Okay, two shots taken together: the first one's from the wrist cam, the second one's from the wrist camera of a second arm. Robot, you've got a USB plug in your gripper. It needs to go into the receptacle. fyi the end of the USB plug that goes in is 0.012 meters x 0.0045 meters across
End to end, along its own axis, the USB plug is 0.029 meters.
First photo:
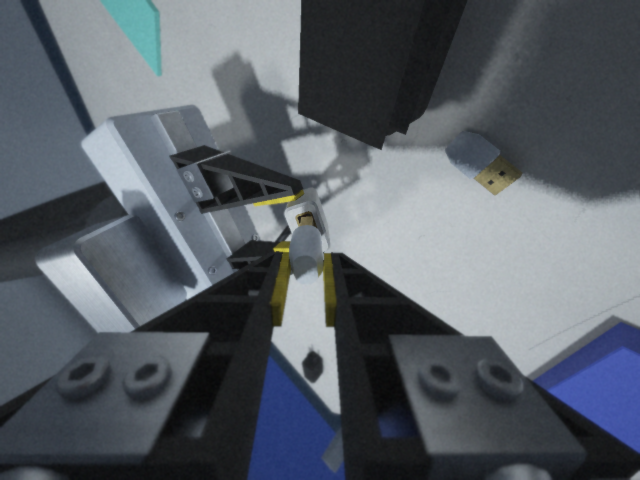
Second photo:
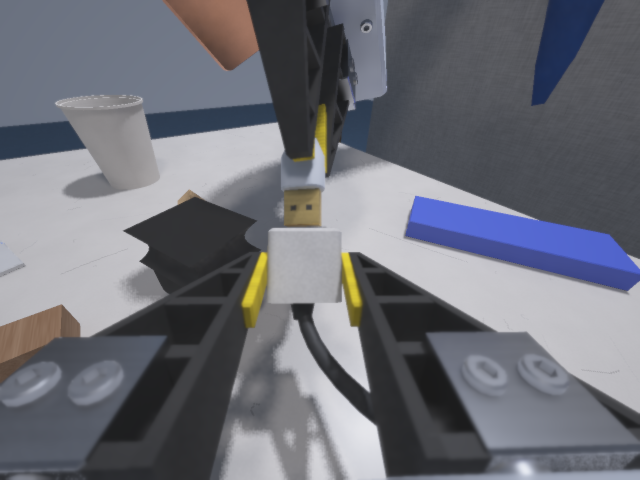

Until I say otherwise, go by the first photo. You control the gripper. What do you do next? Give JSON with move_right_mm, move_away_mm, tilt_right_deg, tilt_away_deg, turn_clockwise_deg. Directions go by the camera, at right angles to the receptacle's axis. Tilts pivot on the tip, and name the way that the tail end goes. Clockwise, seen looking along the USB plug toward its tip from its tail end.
{"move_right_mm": 0.0, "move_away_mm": 0.1, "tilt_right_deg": 0, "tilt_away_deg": 0, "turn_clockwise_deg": -12}

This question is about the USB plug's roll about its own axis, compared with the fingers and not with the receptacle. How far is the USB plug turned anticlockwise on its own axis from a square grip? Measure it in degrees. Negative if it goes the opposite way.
7
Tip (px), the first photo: (308, 230)
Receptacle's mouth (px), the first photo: (308, 229)
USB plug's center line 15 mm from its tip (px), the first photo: (307, 247)
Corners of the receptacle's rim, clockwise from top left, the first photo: (296, 216), (309, 212), (319, 240), (307, 244)
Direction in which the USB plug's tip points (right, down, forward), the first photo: [-0.01, -0.43, 0.90]
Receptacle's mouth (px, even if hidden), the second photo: (303, 230)
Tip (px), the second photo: (302, 225)
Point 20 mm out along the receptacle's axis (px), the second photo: (303, 172)
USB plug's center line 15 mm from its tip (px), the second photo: (302, 182)
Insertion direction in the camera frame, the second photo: [0.00, 1.00, -0.10]
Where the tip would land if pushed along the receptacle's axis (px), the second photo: (302, 230)
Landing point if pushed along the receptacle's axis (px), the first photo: (308, 229)
